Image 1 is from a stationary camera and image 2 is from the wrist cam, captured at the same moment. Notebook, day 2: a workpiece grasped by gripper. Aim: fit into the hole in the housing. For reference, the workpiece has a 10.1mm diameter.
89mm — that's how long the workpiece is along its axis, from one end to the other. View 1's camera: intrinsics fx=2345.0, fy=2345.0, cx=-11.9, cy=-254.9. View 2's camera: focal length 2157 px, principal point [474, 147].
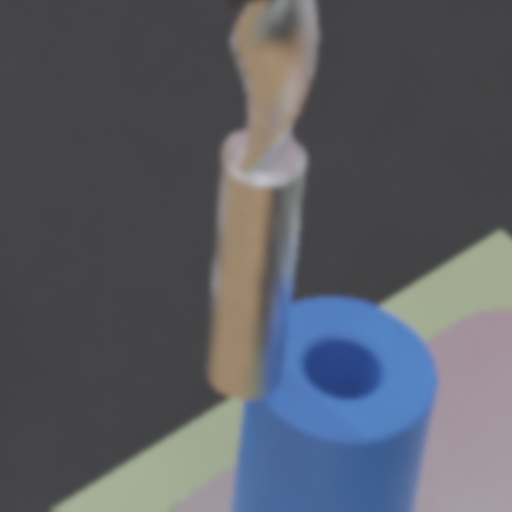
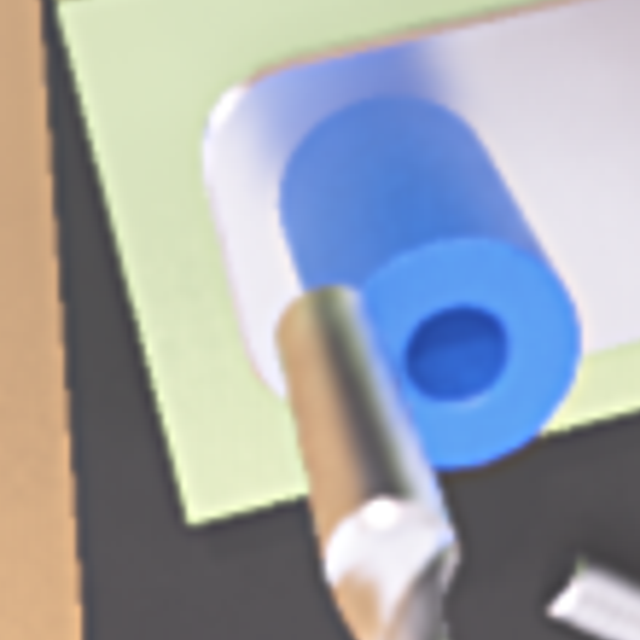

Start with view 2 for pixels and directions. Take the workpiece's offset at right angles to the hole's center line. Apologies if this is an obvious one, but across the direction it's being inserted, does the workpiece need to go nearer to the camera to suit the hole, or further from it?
further
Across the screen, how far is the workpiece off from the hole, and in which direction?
10.6 mm to the left
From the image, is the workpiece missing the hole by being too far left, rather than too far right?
Yes
